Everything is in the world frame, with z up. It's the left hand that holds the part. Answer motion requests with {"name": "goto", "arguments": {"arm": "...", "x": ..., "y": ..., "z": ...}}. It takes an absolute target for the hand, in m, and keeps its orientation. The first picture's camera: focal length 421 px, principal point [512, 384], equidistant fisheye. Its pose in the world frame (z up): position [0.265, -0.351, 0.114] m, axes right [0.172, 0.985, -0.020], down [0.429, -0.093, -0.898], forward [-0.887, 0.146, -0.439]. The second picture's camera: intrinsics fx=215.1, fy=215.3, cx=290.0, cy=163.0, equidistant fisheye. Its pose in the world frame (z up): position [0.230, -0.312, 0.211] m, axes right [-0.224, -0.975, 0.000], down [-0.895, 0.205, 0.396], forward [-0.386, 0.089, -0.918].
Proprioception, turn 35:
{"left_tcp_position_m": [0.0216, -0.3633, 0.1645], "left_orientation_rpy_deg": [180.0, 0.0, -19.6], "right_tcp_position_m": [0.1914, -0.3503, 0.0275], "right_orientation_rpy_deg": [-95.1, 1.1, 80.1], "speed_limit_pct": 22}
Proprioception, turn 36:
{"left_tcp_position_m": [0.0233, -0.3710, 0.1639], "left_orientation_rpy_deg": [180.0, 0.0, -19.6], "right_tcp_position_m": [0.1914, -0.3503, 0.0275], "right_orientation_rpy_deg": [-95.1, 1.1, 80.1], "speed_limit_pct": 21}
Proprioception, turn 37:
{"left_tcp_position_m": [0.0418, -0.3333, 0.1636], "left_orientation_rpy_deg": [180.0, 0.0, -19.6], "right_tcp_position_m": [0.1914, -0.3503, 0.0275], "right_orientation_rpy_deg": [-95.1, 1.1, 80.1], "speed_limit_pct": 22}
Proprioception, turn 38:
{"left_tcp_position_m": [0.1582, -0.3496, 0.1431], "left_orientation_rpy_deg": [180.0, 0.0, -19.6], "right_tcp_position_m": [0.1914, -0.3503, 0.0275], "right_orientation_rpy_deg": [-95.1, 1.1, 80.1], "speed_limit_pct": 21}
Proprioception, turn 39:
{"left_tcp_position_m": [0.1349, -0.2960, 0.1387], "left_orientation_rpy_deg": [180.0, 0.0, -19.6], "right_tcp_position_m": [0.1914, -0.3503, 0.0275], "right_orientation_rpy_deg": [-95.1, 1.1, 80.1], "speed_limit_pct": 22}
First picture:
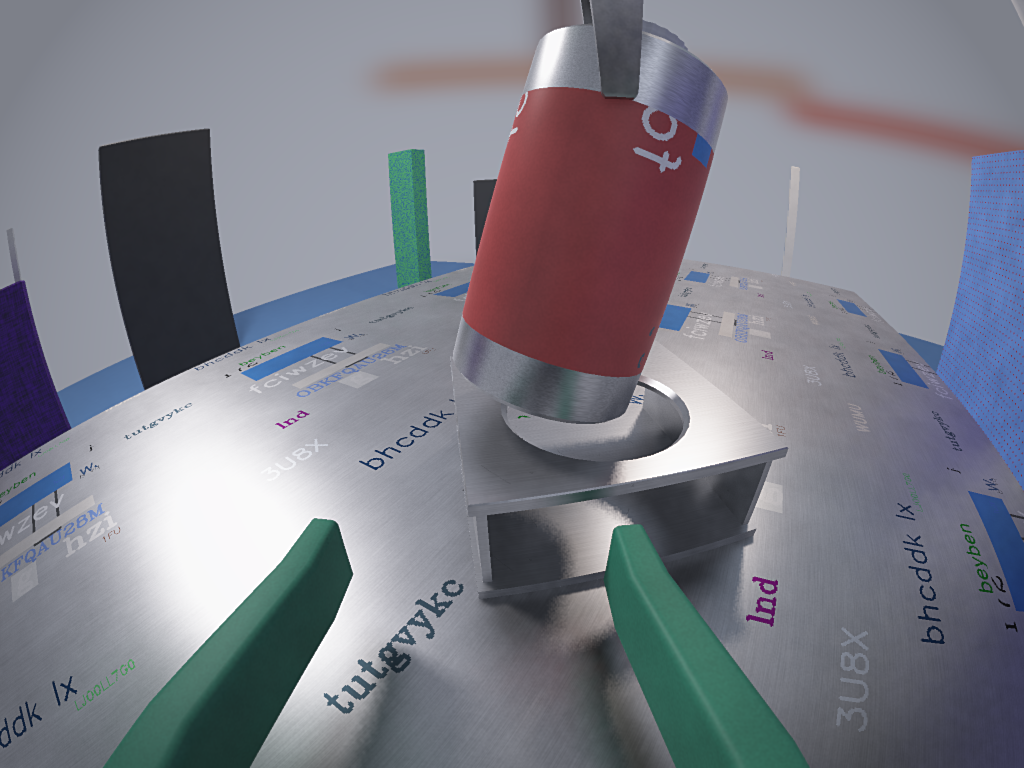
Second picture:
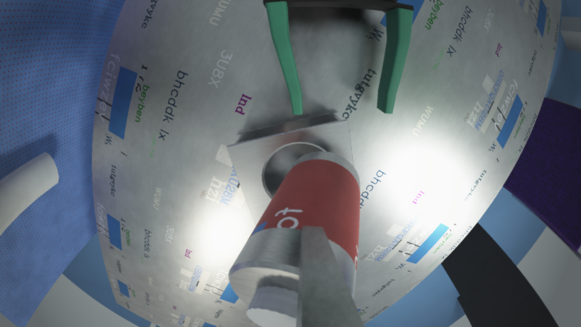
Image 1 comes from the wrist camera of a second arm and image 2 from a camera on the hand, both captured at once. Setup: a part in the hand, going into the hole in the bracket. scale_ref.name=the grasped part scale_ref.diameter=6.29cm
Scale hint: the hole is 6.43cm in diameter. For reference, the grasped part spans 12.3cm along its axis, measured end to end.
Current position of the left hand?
[0.1349, -0.2960, 0.1387]
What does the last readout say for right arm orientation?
[-95.1, 1.1, 80.1]
